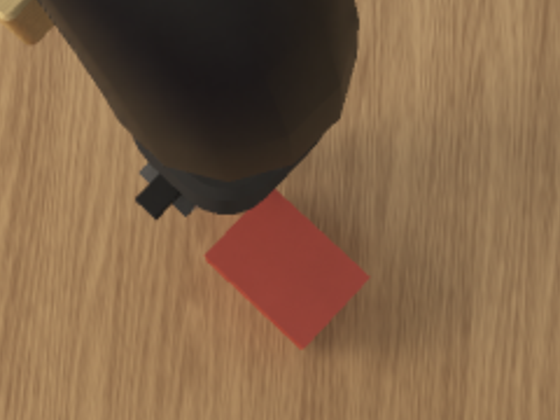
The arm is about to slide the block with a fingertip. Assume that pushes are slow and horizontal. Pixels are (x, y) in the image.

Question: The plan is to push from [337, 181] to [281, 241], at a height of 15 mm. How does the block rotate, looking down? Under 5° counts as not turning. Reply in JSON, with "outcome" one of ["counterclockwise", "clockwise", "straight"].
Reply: {"outcome": "counterclockwise"}
